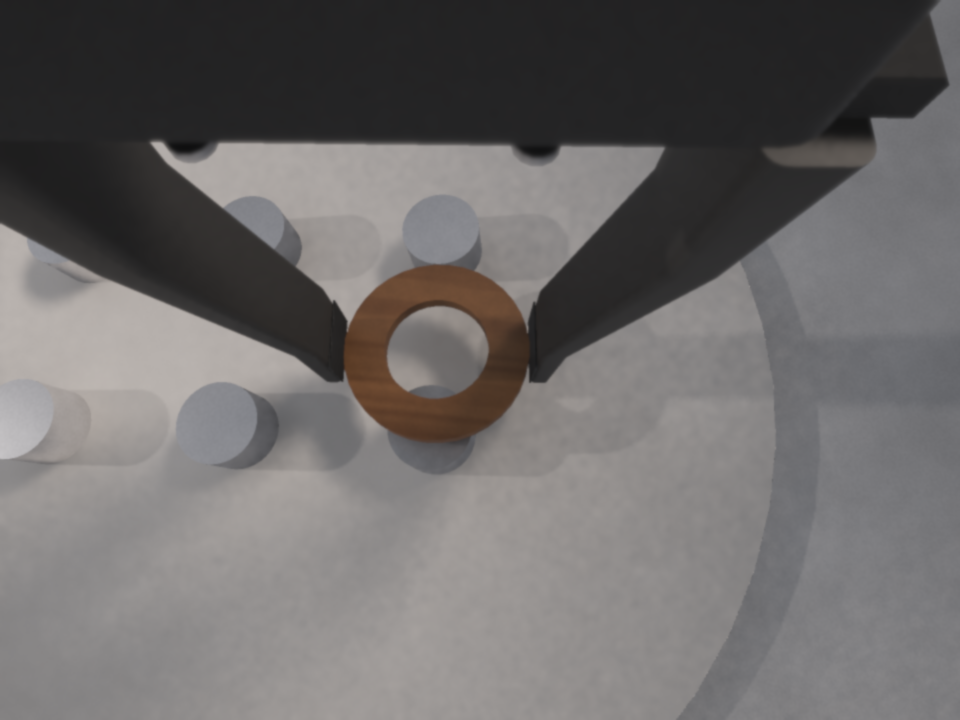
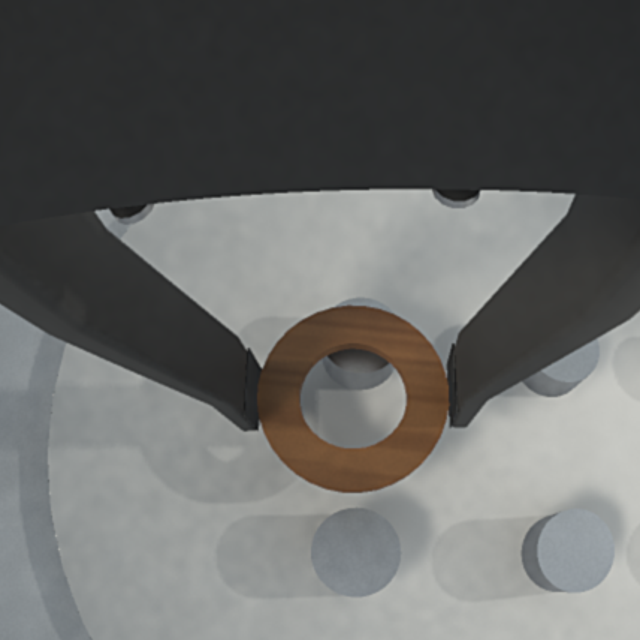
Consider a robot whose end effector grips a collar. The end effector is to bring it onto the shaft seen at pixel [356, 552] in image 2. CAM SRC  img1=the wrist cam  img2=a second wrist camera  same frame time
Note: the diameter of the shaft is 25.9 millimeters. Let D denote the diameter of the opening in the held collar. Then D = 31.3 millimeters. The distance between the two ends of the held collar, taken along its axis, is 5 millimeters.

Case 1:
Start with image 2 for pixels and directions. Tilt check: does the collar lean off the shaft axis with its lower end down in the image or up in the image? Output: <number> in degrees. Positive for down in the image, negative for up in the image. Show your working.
Lower end at (353, 398)
10 mm back along its center line: (352, 389)
If it were straight, that would be at (353, 388)
The difference has a component of 1.6 px down in the image
At about 3.42 px/mm, that's 1.6 / 3.42 = 0.5 mm
Its upper end leans asin(0.5 / 10) = 3° that way, so its lower end points up in the image
Answer: -3

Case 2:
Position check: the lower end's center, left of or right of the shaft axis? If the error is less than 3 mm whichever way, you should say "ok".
ok

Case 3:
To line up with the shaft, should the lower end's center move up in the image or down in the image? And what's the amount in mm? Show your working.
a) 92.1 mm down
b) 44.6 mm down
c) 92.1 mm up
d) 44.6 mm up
Lower end at (353, 398), shaft at (356, 552)
Gap along the axis ≈ 3.5 mm
Pushed straight on, it lands at (353, 402)
Its miss has a component of 150.7 px up in the image
Scale that way ≈ 3.38 px/mm
Offset = 150.7 / 3.38 = 44.6 mm
Answer: b

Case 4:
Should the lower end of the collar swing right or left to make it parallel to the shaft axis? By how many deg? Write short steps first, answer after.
Lower end at (353, 398)
10 mm back along its center line: (352, 389)
If it were straight, that would be at (353, 388)
The difference has a component of 1.1 px left
At about 3.58 px/mm, that's 1.1 / 3.58 = 0.3 mm
Its upper end leans asin(0.3 / 10) = 2° that way, so its lower end points right
Answer: Left, 2 degrees

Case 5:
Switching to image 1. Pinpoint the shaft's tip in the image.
(440, 228)

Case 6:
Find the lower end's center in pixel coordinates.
(437, 353)

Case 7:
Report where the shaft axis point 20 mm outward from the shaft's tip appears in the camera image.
(431, 195)

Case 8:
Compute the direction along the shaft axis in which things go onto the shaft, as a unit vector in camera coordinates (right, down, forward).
[0.06, 0.28, 0.96]

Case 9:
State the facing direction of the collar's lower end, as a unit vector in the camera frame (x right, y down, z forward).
[0.03, 0.32, 0.95]

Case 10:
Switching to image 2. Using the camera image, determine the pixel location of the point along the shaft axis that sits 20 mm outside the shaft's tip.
(357, 549)

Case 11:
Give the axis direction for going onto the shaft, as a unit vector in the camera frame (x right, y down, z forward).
[-0.09, 0.28, 0.96]

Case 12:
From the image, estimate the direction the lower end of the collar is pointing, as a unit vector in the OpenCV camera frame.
[-0.06, 0.24, 0.97]

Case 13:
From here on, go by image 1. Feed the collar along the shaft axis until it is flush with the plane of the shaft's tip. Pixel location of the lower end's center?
(439, 356)

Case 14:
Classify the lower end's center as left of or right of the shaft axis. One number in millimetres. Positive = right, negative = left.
-13.3
